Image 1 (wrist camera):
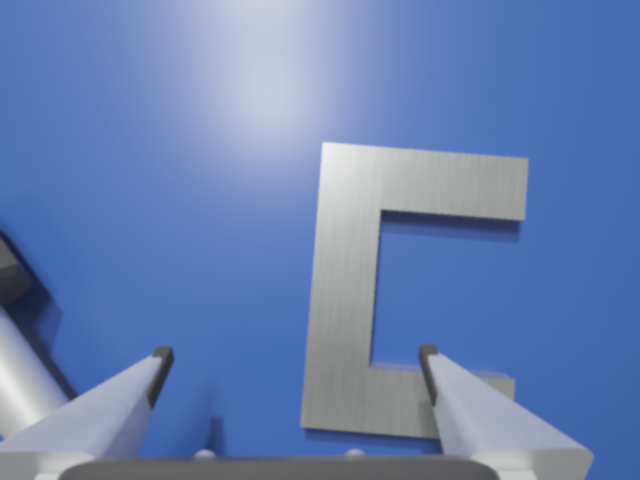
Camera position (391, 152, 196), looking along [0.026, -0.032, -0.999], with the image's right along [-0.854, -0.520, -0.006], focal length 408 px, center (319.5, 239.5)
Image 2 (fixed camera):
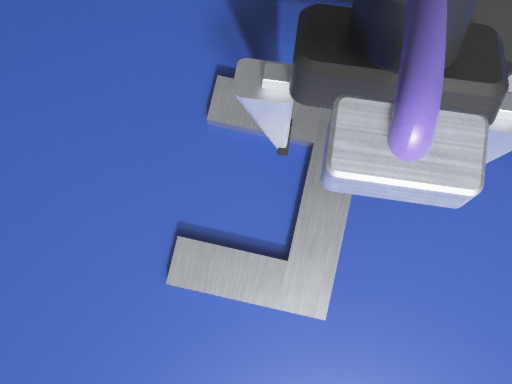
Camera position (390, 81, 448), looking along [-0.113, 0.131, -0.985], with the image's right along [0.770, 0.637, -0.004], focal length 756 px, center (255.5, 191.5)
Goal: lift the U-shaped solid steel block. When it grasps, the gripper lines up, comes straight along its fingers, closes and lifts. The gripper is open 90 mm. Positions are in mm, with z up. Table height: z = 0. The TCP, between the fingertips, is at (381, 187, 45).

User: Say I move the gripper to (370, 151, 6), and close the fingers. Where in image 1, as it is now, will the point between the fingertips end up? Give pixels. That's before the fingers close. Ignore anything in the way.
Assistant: (362, 279)

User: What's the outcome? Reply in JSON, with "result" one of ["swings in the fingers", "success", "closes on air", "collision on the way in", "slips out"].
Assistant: {"result": "success"}

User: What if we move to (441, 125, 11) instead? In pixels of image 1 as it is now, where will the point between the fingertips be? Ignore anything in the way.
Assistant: (259, 149)

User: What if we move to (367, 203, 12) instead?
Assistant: (308, 382)

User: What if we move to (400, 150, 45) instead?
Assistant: (304, 239)
